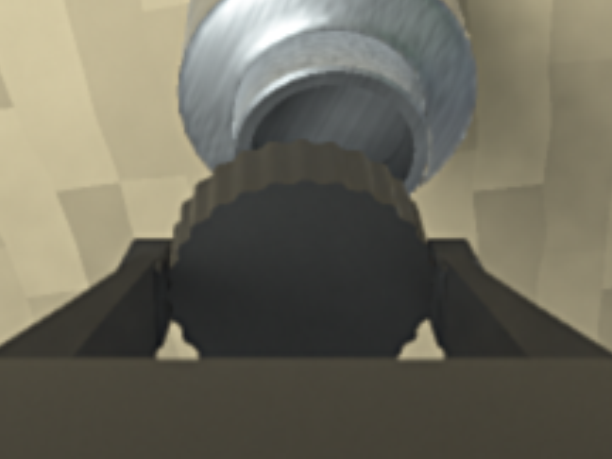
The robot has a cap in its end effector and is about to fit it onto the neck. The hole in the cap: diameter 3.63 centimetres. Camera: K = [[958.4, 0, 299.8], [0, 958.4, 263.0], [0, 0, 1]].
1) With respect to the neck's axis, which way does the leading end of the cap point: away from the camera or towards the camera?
away
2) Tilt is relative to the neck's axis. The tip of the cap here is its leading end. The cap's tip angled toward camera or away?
away
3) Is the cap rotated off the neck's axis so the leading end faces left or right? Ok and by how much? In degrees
left, 2°
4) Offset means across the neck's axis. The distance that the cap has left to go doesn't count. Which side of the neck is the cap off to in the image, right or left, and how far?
Left, 6.5 mm
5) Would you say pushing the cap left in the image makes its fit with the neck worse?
Yes
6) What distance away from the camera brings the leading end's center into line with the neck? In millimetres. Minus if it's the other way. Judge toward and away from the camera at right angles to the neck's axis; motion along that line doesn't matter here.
-3.9
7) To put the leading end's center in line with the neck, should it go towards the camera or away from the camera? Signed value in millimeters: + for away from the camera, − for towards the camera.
-3.9
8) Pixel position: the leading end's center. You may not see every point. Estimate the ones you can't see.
(298, 250)
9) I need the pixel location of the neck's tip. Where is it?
(332, 156)
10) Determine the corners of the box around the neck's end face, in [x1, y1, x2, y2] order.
[235, 71, 427, 230]
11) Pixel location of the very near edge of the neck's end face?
(328, 71)
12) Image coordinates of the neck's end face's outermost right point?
(428, 150)
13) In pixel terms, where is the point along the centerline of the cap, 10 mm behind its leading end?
(301, 287)
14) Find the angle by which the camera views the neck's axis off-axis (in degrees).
35°
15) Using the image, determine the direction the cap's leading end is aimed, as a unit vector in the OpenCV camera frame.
[-0.04, -0.59, 0.81]
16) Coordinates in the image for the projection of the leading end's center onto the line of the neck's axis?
(337, 230)
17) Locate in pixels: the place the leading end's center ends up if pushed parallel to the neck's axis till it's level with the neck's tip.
(296, 176)
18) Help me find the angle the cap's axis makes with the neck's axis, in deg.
6°
